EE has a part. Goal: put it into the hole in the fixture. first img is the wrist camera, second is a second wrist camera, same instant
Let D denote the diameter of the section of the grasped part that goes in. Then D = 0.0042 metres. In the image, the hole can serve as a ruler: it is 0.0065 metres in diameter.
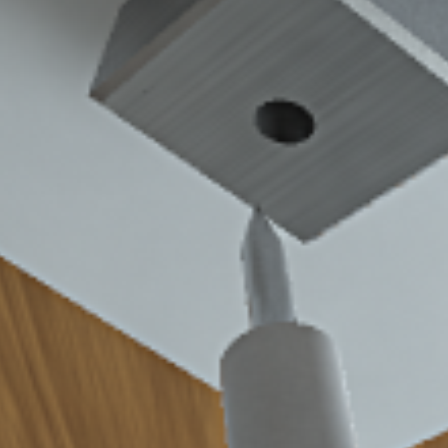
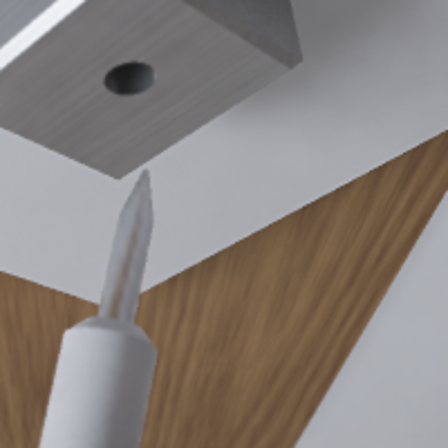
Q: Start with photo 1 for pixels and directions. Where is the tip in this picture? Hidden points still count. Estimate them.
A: [256, 208]
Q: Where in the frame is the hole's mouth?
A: [284, 122]
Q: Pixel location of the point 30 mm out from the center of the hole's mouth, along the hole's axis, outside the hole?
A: [229, 354]
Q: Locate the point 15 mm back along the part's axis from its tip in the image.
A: [271, 313]
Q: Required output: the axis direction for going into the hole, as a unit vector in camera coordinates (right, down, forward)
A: [0.15, -0.77, 0.62]
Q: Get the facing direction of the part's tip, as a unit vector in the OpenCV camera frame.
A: [-0.14, -0.67, 0.73]
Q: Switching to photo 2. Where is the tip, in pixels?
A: [146, 169]
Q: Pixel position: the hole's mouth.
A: [130, 79]
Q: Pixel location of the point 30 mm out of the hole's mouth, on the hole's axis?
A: [158, 297]
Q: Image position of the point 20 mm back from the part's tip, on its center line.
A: [113, 329]
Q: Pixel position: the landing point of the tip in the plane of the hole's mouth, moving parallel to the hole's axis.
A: [134, 82]
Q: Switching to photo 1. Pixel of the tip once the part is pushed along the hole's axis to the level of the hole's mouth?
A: [278, 117]
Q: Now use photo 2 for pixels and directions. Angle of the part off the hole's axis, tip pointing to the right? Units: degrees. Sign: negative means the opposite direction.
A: 17.3
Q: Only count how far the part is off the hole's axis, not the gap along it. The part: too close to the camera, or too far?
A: Too far
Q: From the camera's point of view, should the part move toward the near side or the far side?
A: Toward the near side.
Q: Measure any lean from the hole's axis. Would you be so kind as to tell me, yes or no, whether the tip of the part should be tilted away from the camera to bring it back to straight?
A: Yes
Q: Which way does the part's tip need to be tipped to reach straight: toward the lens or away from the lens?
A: Away from the lens, by 6.6°.
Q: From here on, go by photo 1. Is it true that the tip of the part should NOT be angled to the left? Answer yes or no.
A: yes
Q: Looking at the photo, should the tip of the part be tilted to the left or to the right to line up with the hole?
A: To the right.
